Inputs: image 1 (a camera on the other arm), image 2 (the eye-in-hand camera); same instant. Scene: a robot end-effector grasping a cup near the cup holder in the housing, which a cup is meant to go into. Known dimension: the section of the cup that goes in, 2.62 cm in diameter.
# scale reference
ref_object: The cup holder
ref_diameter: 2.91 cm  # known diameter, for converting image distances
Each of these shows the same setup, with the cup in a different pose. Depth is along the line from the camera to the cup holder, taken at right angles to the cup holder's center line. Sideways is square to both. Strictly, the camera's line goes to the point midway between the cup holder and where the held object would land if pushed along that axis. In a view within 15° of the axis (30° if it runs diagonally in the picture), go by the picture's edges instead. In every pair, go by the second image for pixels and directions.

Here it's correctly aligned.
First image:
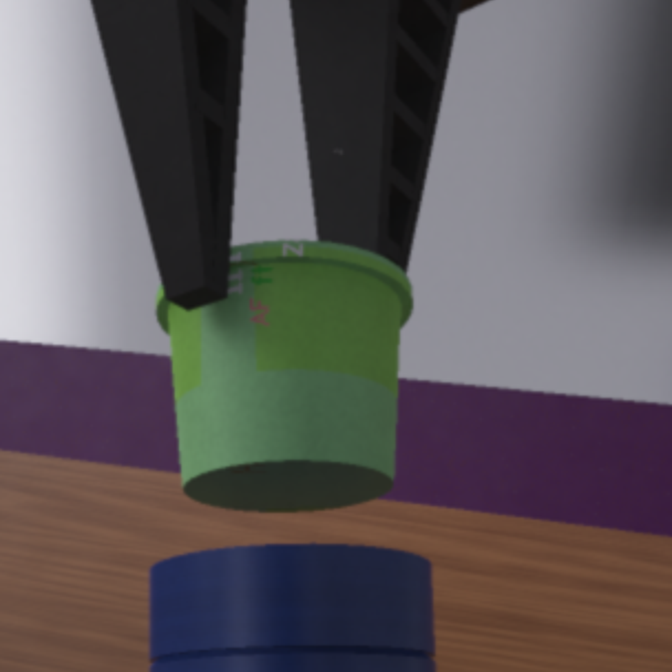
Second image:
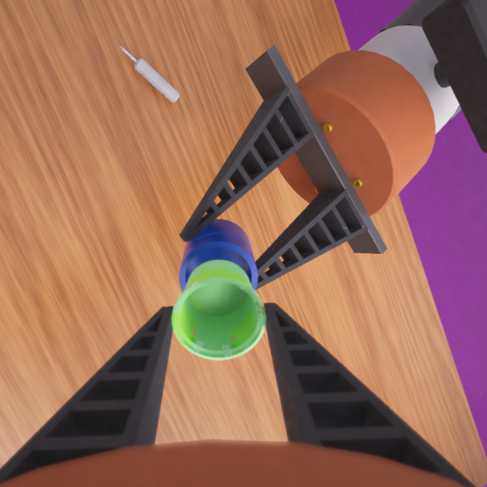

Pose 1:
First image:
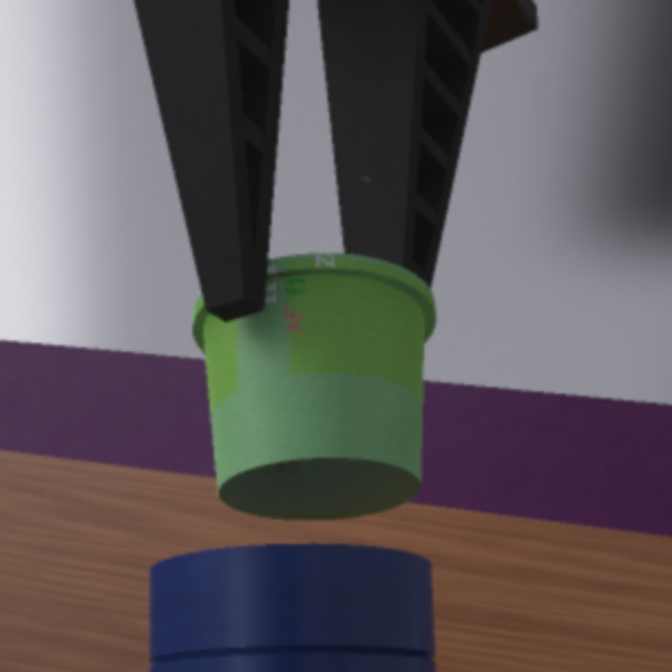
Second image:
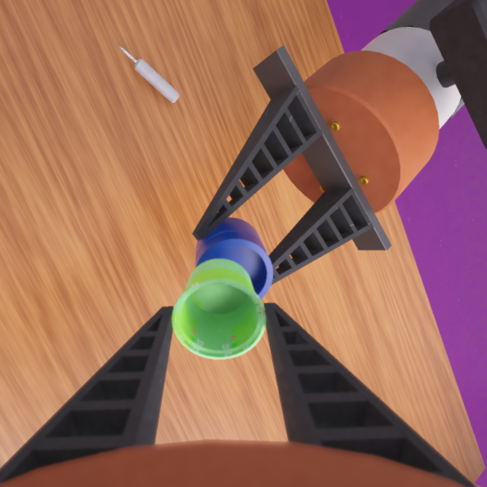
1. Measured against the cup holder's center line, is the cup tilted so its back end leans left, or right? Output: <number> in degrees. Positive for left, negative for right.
3

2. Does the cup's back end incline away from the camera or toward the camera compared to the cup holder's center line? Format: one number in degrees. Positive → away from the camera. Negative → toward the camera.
2

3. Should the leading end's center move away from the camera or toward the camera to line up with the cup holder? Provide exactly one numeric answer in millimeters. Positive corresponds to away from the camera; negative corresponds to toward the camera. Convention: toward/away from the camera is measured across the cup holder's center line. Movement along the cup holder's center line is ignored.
1.0
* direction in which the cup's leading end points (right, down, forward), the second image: [0.01, -0.42, 0.91]

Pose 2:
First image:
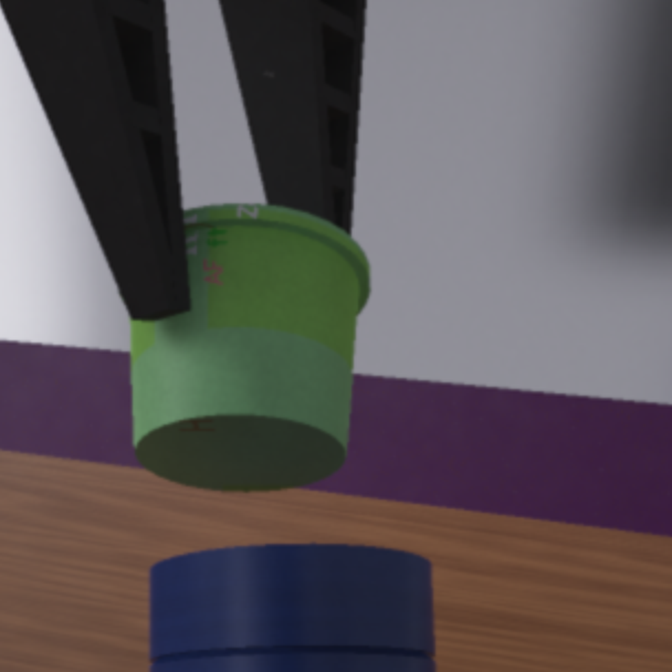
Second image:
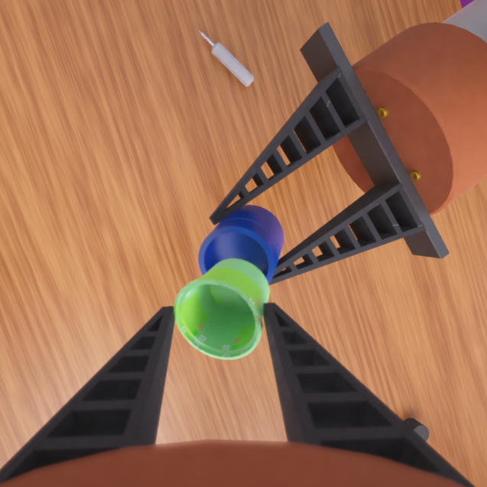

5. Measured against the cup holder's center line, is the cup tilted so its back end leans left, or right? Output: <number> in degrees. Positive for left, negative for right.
4

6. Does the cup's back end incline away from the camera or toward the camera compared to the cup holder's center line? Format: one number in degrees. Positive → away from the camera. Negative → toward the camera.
4

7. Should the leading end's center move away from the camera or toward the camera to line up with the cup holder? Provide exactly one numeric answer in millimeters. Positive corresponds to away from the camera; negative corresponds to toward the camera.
-1.8
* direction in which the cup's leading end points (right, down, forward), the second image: [0.36, -0.42, 0.83]

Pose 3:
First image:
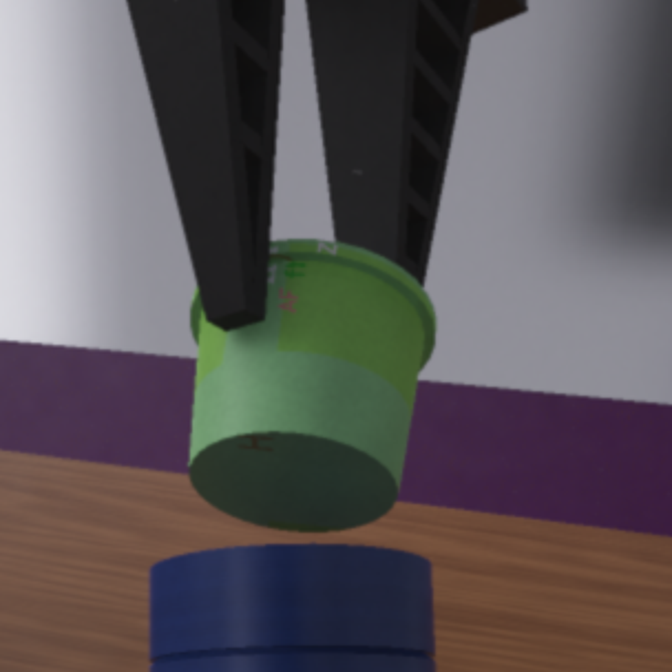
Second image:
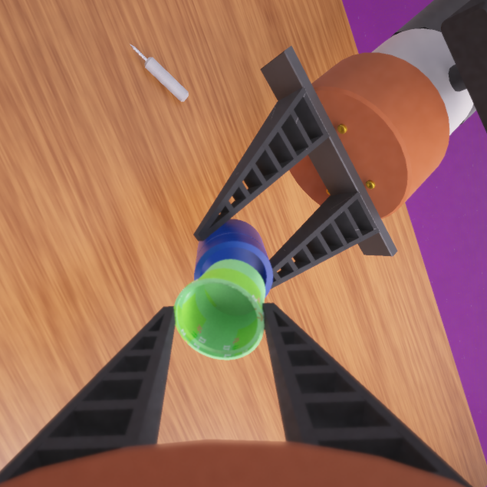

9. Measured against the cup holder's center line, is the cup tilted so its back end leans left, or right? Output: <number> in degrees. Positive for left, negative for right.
15

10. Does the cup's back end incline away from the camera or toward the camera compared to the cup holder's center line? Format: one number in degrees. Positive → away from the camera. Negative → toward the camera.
0

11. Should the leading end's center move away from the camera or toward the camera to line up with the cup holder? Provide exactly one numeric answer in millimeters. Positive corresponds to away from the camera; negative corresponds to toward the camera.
0.4
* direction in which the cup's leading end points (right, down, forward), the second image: [0.26, -0.40, 0.88]

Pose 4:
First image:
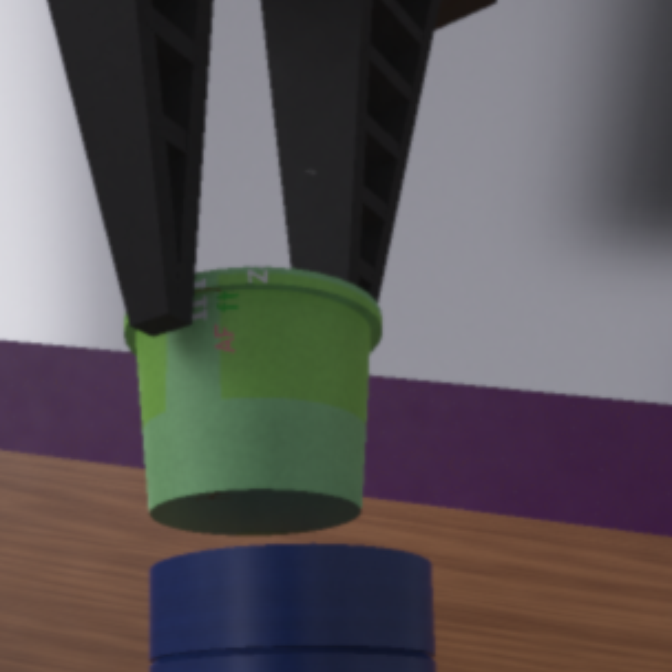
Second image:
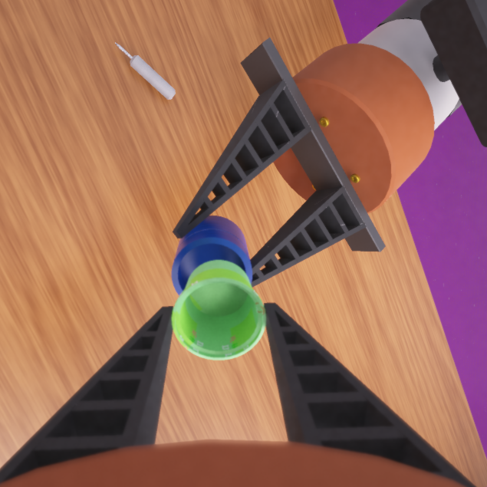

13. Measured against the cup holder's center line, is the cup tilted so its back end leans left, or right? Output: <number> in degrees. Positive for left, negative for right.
0

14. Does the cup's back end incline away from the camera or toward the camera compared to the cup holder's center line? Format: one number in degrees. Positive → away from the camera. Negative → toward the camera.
0

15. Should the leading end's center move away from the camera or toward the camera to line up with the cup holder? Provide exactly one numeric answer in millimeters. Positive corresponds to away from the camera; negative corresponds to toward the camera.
-3.0
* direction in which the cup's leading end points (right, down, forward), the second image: [-0.01, -0.38, 0.93]

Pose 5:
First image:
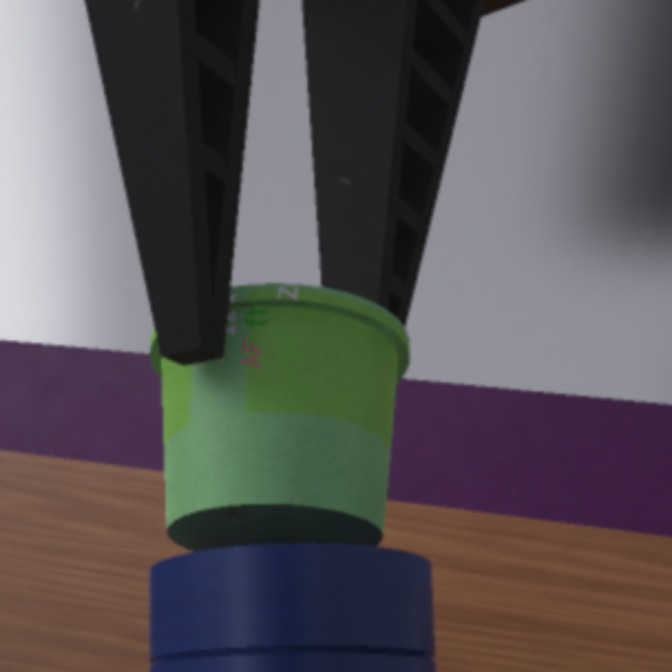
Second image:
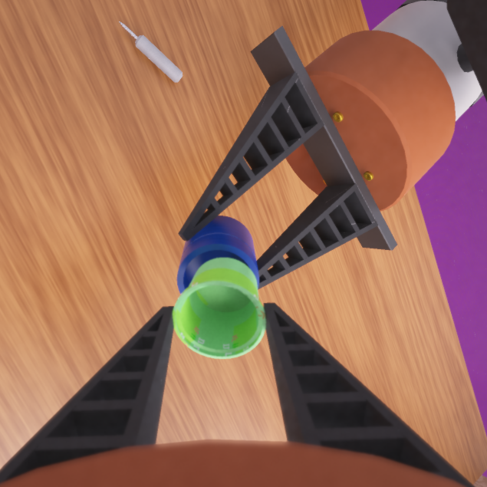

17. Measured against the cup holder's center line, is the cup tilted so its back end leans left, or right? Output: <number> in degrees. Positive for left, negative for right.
5

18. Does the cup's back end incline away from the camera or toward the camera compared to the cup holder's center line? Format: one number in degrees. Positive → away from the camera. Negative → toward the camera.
1
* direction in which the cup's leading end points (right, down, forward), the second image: [0.10, -0.45, 0.89]
